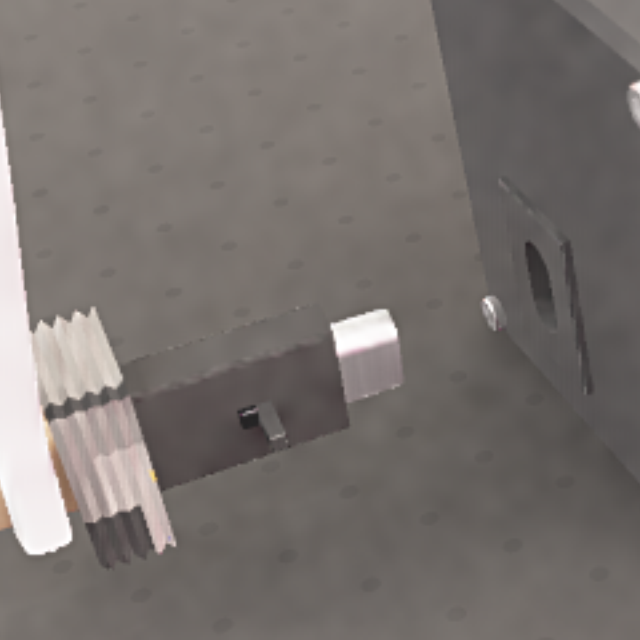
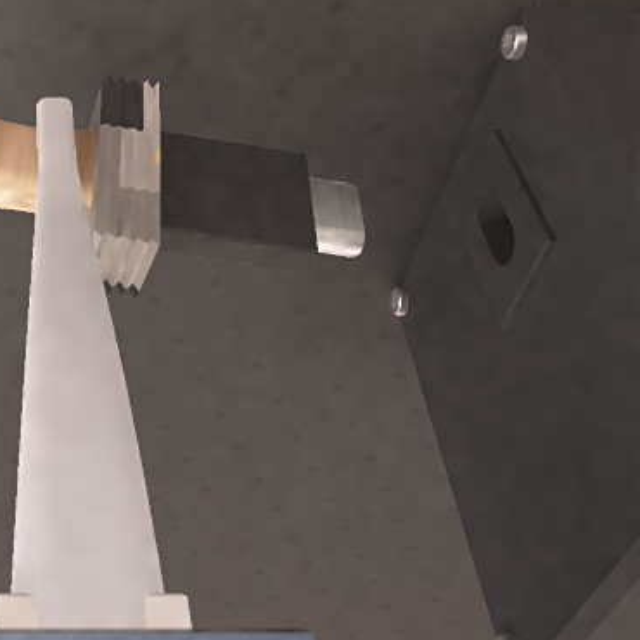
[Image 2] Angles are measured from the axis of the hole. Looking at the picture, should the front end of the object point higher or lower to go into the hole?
higher
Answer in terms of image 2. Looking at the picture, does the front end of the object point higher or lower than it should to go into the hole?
lower
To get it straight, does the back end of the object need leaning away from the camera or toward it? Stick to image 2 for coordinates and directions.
Away from the camera
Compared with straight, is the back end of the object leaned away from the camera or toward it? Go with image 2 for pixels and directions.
Toward the camera
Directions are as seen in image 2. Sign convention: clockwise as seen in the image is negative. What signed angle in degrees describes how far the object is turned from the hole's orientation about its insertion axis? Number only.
-12.4
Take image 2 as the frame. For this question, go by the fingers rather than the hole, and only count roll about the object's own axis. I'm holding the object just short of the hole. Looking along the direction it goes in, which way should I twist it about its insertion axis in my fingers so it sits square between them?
Counterclockwise
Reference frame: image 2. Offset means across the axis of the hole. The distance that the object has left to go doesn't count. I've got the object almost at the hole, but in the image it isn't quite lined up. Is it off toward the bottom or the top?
bottom
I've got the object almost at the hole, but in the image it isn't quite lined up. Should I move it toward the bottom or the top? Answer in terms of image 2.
top
